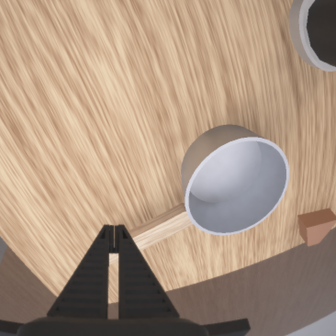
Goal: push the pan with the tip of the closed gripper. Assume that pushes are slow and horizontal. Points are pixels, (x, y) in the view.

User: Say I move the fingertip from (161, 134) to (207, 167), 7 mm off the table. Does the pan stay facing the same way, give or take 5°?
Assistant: Yes.
